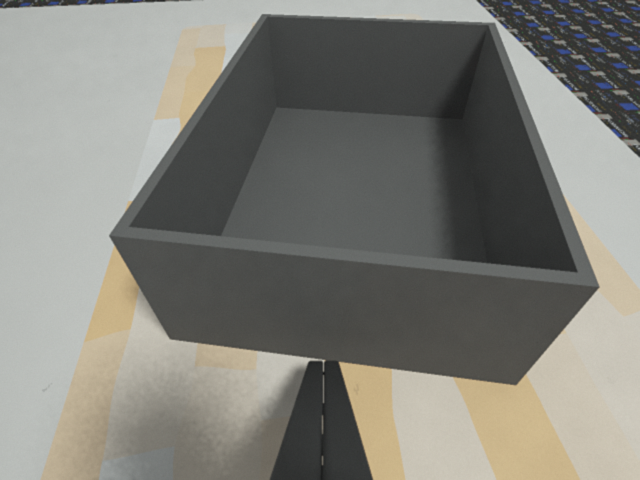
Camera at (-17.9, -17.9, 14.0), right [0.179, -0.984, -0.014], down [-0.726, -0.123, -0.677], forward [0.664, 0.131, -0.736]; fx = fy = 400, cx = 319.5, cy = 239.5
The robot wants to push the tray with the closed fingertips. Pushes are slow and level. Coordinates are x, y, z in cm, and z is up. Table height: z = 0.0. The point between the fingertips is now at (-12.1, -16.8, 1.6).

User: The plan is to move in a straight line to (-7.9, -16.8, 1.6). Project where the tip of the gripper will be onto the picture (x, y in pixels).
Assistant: (341, 266)

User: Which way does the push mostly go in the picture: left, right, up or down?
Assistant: up

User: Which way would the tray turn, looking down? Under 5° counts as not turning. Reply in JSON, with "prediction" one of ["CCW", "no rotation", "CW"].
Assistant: {"prediction": "no rotation"}
